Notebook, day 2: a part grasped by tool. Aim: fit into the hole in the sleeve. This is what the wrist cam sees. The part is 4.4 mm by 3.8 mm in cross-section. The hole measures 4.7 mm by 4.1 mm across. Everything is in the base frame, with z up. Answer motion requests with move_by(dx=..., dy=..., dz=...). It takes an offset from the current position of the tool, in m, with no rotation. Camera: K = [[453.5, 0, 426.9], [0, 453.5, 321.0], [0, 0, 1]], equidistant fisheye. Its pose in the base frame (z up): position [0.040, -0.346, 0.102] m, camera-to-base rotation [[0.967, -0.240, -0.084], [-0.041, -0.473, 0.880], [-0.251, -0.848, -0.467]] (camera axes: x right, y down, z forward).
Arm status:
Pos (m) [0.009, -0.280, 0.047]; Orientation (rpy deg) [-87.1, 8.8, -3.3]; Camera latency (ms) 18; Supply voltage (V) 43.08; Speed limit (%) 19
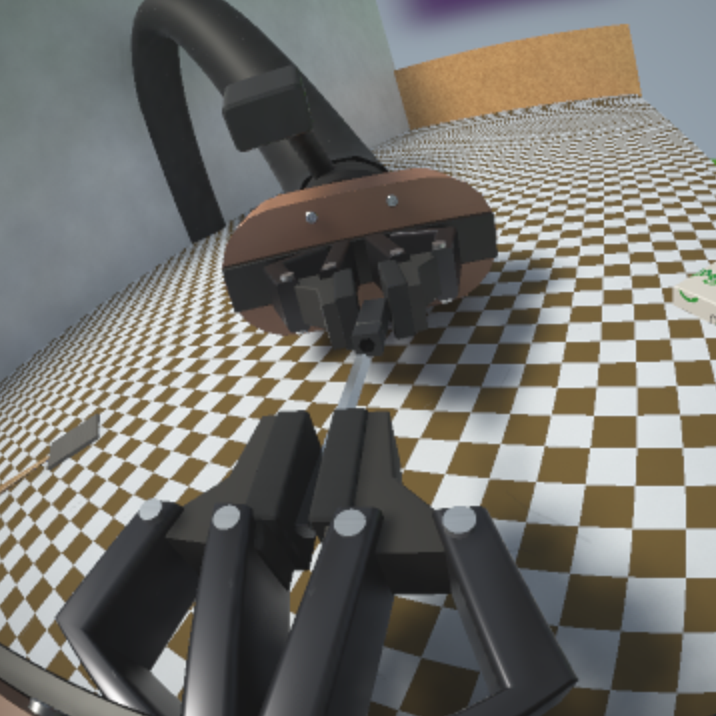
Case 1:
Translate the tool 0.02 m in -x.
move_by(dx=-0.020, dy=0.000, dz=0.000)
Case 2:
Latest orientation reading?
[-87.1, 8.8, -3.3]
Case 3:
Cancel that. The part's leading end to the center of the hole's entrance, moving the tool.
move_by(dx=0.000, dy=0.008, dz=0.000)
